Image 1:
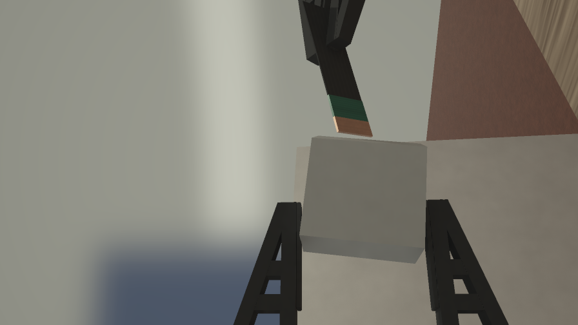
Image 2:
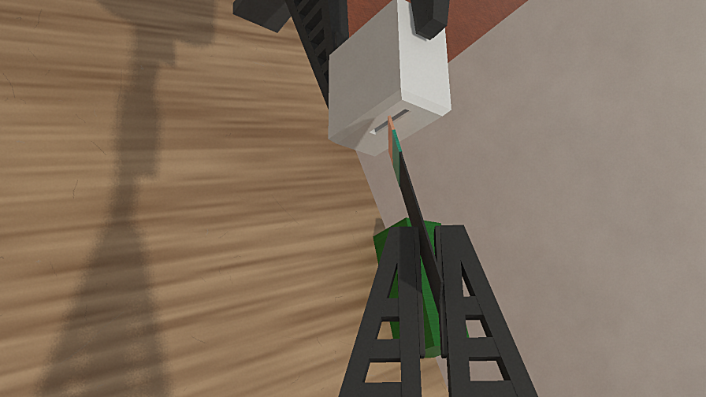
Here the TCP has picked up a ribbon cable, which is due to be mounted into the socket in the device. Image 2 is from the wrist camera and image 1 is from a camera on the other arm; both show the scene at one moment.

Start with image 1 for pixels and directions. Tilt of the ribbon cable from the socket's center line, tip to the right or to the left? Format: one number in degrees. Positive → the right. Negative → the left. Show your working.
Tip at (355, 134)
30 mm back along its center line: (326, 33)
If it were straight, that would be at (364, 31)
The difference has a component of 37.8 px to the left
At about 3.89 px/mm, that's 37.8 / 3.89 = 9.7 mm
Its back end leans asin(9.7 / 30) = 19° that way, so its tip points to the right
So: 19

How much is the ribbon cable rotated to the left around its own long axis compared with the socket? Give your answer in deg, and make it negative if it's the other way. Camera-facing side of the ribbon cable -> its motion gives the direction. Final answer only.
-38
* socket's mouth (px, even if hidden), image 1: (354, 145)
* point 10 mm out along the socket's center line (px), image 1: (357, 108)
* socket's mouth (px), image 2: (389, 122)
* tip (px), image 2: (389, 134)
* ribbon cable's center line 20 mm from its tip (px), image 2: (412, 209)
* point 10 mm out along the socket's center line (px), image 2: (391, 165)
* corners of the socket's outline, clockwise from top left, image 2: (370, 132), (405, 110), (409, 111), (375, 133)
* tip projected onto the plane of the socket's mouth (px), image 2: (389, 122)
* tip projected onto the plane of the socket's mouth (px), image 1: (354, 145)

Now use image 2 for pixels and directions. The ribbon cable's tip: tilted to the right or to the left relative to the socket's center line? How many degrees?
left, 11 degrees

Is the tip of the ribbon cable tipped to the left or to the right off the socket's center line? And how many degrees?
left, 11 degrees
